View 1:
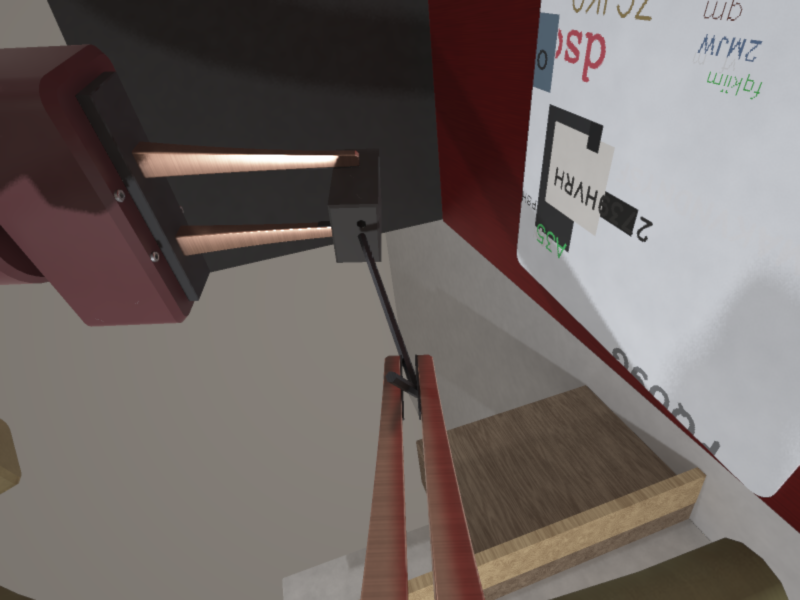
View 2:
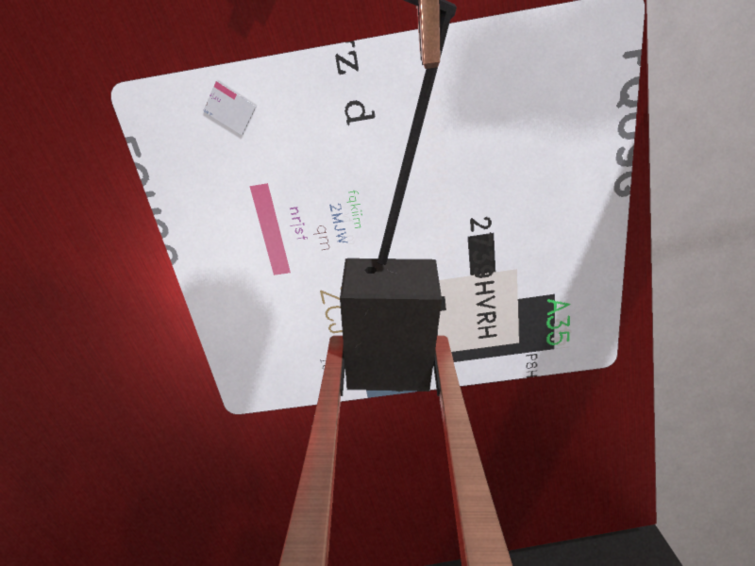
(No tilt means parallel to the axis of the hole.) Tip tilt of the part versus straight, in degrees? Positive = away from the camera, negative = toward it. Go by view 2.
-16°
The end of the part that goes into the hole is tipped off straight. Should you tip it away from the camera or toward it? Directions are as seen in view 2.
away
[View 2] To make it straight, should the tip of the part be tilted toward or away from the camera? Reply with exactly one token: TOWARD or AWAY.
AWAY
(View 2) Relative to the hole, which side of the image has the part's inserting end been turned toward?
Left
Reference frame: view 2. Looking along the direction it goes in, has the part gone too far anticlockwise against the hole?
Yes
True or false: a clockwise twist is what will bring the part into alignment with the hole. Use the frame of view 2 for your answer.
True
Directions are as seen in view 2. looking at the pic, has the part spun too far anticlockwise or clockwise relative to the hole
anticlockwise
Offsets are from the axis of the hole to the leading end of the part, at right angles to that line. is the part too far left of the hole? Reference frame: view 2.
no
